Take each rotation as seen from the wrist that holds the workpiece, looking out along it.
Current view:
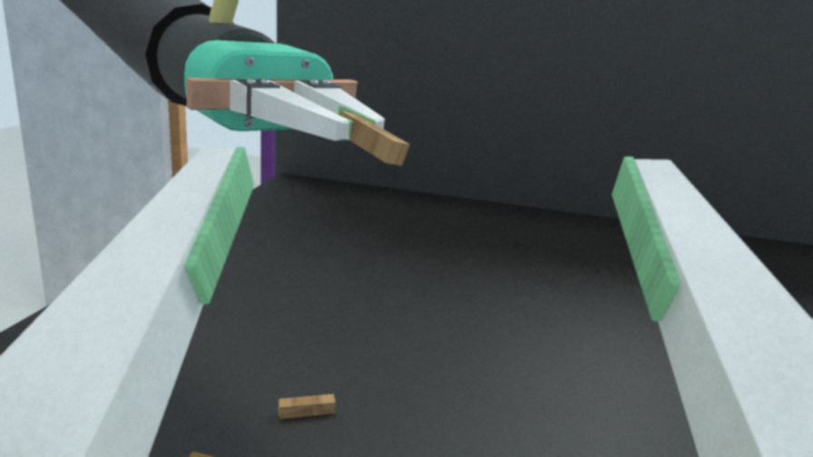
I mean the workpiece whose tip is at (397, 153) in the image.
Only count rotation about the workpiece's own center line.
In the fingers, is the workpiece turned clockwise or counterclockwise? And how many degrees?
Counterclockwise, 13 deg
